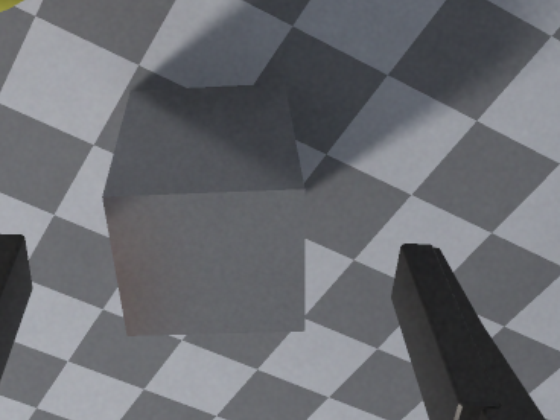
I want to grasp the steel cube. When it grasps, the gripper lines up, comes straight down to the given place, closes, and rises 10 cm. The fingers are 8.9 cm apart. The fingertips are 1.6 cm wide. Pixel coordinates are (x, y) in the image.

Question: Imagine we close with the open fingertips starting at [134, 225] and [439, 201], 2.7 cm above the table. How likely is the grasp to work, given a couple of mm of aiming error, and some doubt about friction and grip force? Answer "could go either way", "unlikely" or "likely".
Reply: could go either way
